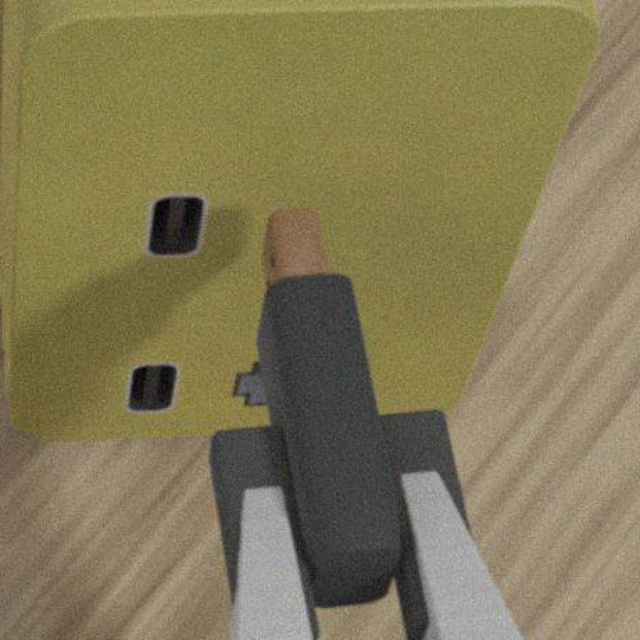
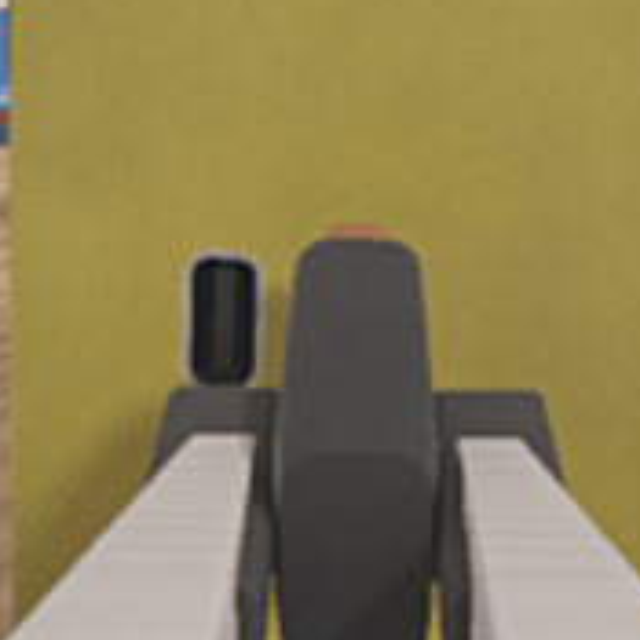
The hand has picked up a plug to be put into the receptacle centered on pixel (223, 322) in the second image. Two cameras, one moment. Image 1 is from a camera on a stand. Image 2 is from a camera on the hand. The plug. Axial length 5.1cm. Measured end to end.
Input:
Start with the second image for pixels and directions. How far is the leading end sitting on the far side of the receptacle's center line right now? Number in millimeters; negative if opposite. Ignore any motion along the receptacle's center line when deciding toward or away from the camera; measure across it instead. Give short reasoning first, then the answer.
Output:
The second image: leading end at [357, 289], receptacle at [223, 322]
The first image: leading end at [288, 236], receptacle at [175, 226]
Let g be the gap along the axis, d the offset away from the second image's camera, and s the offset to the right in the second image
s ≈ 12.5 mm
In the second image it looks -7.2 mm out along the axis: 0.39 g + 0.92 d - 0.09 s = -7.2
In the first image it looks 3.1 mm out along the axis: 0.83 g + 0.53 d + 0.18 s = 3.1
Solving: g = 7.2 mm, d = -9.6 mm
Answer: -9.6

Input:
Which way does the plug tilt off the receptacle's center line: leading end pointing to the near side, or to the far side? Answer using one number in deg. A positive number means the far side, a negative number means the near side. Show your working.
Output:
If it were straight, the plug would be seen about 21° from end-on
It's seen about 22° from end-on
Its rear end leans 22 - 21 = 1° to the far side, so its leading end points to the near side
Answer: -1

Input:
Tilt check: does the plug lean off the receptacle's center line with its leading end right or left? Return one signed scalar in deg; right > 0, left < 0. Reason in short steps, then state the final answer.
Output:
Leading end at [357, 289]
50 mm back along its center line: [354, 564]
If it were straight, that would be at [324, 546]
The difference has a component of 33.8 px right
At about 14.64 px/mm, that's 33.8 / 14.64 = 2.3 mm
Its rear end leans asin(2.3 / 50) = 3° that way, so its leading end points left
Answer: -3

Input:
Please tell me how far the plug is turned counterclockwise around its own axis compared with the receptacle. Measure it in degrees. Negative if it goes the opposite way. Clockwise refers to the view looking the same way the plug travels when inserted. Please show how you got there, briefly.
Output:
Across its leading end, its midline runs from [323, 289] to [392, 290]
Matched to the receptacle, that would run from [323, 288] to [392, 291]
So it's rolled about 2° counterclockwise
Answer: 2

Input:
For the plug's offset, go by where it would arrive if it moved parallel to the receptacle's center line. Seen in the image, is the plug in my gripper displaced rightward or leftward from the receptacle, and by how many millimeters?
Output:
Rightward, 12.5 mm

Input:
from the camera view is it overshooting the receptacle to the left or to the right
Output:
to the right
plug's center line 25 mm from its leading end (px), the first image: [319, 398]
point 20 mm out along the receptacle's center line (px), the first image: [189, 349]
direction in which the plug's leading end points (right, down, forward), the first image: [-0.11, -0.87, 0.48]
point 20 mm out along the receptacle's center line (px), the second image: [195, 403]
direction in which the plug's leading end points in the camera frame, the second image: [0.00, -0.28, 0.96]
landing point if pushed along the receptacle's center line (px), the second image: [361, 265]
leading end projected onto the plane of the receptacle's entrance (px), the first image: [282, 192]
